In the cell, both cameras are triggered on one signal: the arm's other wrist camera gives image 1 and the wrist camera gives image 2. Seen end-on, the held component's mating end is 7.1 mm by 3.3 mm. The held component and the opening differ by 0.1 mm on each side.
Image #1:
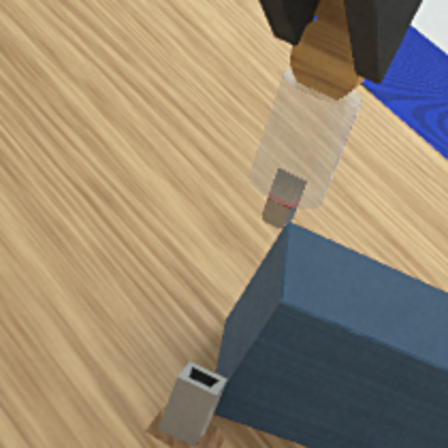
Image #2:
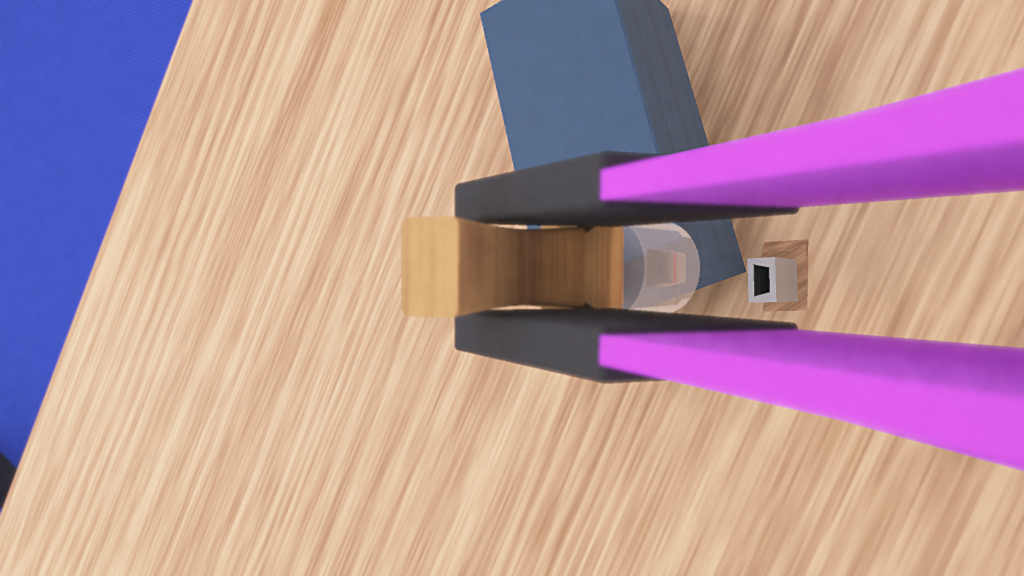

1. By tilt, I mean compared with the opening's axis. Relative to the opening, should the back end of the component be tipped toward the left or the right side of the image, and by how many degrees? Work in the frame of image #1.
Toward the right side, 2 degrees
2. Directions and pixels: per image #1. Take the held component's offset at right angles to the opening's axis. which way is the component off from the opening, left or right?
right
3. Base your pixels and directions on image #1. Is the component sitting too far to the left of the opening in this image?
No
